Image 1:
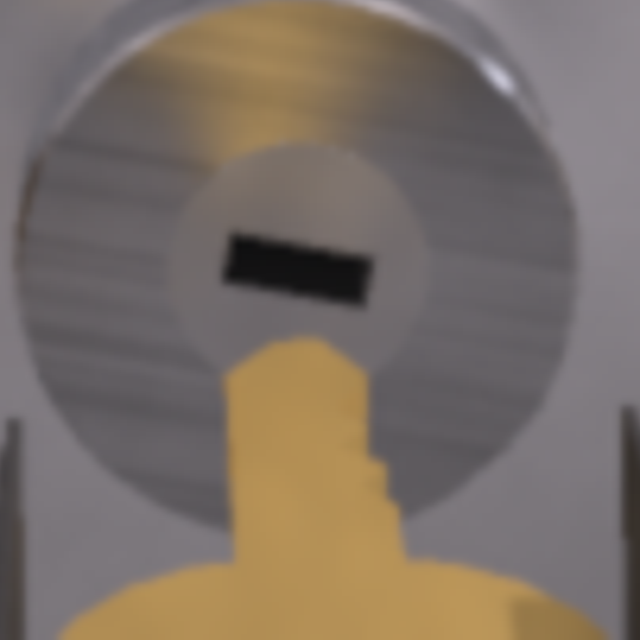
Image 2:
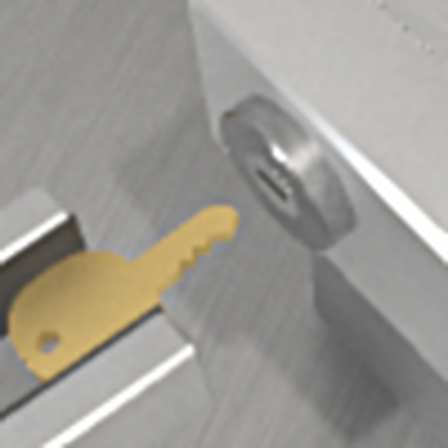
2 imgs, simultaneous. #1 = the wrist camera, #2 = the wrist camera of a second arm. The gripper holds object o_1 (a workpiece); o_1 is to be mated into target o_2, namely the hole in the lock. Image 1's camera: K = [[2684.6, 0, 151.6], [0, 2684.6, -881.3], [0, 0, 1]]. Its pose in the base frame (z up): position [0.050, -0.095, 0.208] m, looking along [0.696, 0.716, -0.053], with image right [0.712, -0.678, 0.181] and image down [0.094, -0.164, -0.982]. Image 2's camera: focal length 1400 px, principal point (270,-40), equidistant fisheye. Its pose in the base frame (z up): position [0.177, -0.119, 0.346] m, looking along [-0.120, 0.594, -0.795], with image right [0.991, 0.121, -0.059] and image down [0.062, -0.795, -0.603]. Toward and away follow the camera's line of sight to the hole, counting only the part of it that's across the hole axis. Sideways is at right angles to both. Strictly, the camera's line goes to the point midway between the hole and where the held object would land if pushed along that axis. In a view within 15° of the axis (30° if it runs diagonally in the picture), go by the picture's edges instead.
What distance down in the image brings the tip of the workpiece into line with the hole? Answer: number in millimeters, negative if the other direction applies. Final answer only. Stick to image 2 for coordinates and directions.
-0.1
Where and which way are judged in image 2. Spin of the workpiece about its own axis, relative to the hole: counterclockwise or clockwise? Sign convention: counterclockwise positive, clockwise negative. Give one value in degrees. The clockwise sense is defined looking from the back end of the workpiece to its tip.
11
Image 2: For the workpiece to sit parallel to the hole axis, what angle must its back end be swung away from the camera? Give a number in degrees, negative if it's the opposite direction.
0
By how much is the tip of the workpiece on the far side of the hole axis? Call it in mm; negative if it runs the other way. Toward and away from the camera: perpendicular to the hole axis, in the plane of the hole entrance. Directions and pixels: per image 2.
0.8
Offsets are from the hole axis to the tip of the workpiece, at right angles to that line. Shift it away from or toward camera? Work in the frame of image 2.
Toward
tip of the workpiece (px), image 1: (298,364)
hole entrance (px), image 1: (297,269)
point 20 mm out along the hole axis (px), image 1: (324,500)
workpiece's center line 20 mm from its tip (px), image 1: (325,626)
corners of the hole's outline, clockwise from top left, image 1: (230,230), (375,256), (365,309), (220,283)
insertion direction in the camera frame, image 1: [0.00, -0.05, 1.00]
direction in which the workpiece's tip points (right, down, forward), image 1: [0.00, -0.05, 1.00]
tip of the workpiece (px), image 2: (234,213)
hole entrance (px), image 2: (271,184)
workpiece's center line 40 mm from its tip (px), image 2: (32,360)
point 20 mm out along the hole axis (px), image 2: (174,257)
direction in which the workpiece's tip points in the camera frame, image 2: [0.77, -0.53, 0.35]
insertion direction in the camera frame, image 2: [0.77, -0.53, 0.35]
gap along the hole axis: 7.6 mm
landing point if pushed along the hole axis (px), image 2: (271,185)
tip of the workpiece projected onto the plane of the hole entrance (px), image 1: (289,284)
